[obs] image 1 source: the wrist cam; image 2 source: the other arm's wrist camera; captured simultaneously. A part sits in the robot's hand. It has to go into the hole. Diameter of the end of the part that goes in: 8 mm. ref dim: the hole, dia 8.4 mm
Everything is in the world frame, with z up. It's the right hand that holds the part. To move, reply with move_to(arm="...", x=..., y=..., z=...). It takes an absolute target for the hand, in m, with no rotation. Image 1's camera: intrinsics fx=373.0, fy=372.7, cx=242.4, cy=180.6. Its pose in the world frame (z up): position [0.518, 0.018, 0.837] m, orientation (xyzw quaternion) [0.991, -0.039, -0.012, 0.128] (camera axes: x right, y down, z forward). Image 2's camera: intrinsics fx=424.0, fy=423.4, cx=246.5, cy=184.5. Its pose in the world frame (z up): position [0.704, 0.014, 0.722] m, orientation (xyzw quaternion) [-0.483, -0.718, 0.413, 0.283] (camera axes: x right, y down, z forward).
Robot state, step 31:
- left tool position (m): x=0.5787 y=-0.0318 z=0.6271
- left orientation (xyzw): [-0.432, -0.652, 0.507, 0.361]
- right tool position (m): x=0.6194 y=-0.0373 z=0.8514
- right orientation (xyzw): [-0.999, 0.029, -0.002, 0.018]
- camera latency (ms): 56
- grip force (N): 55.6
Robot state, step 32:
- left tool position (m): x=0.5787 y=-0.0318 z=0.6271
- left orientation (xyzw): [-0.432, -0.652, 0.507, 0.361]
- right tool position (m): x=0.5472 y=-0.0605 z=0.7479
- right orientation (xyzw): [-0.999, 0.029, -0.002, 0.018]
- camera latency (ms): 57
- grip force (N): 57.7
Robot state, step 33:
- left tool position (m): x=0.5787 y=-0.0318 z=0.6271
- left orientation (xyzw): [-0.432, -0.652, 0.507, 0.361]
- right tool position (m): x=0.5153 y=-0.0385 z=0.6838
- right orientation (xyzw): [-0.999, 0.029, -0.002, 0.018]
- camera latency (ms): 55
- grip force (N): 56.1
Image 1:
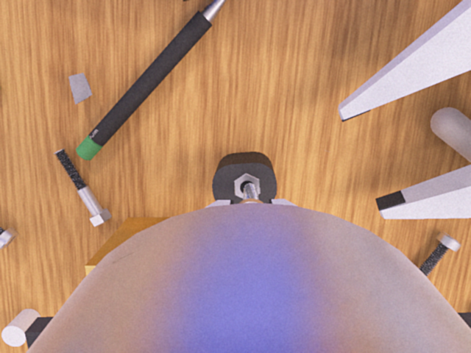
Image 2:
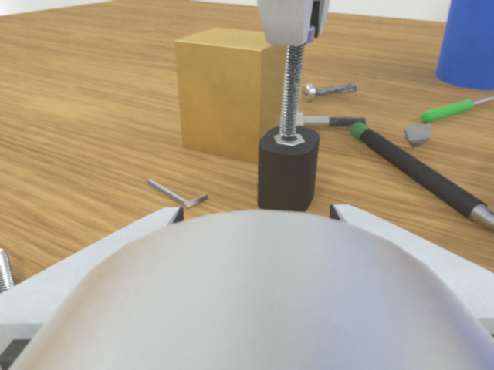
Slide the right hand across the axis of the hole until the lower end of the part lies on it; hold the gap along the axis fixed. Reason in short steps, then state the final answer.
Now at x=0.5153 y=-0.0385 z=0.6838
Move by x=-0.0018 y=0.0006 z=0.0000
x: 0.5153 - 0.0018 = 0.5135
y: -0.0385 + 0.0006 = -0.0379
z: 0.6838 + 0.0000 = 0.6838
Answer: move_to(arm="right", x=0.5135, y=-0.0379, z=0.6838)

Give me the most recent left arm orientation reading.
[-0.432, -0.652, 0.507, 0.361]

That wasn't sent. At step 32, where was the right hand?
x=0.5472 y=-0.0605 z=0.7479

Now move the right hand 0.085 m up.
move_to(arm="right", x=0.5153, y=-0.0385, z=0.7688)
